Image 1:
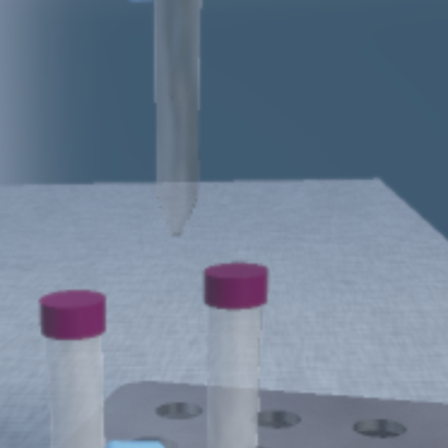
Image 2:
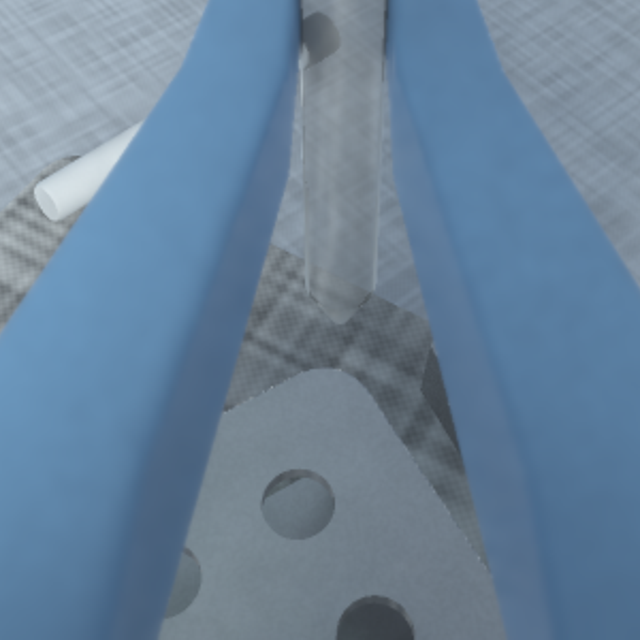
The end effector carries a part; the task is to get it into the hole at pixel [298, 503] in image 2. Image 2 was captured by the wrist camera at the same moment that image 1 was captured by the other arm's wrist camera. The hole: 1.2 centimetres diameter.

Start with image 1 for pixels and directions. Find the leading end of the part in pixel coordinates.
[177, 234]
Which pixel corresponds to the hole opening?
[178, 410]
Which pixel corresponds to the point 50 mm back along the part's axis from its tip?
[177, 13]
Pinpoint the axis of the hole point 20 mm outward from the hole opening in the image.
[179, 335]
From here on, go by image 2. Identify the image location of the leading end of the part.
[340, 316]
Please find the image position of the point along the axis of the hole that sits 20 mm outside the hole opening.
[296, 442]
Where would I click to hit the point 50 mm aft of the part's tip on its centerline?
[343, 78]
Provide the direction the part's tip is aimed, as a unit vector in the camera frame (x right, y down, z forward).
[-0.02, 0.73, 0.68]
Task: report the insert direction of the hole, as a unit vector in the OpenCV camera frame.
[-0.02, 0.73, 0.68]
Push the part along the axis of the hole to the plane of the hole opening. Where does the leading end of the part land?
[338, 460]
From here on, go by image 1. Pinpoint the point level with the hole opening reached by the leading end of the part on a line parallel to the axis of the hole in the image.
[176, 397]
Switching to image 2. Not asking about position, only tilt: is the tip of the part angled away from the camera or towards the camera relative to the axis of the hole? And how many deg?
0°
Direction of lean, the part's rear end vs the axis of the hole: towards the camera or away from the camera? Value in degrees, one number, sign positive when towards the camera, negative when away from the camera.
0
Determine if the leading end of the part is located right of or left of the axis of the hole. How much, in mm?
right, 6.6 mm
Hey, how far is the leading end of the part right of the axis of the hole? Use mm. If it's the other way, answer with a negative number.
6.6
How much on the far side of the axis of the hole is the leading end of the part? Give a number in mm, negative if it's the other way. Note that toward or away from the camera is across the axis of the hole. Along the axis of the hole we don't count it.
7.3
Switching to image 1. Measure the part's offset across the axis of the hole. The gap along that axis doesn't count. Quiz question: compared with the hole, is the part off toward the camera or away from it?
Away from it
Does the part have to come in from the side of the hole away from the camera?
Yes
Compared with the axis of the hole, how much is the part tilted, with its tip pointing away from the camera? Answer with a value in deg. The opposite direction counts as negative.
0
